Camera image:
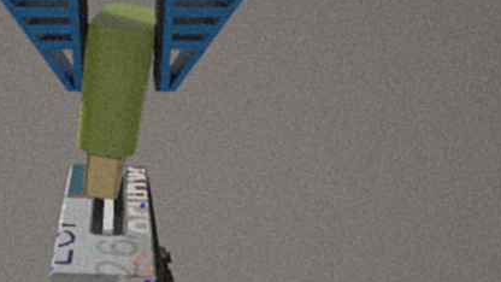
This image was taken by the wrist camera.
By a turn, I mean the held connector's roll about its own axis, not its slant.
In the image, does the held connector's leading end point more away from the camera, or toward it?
Away

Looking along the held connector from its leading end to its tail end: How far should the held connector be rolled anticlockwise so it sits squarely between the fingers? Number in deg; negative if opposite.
-6
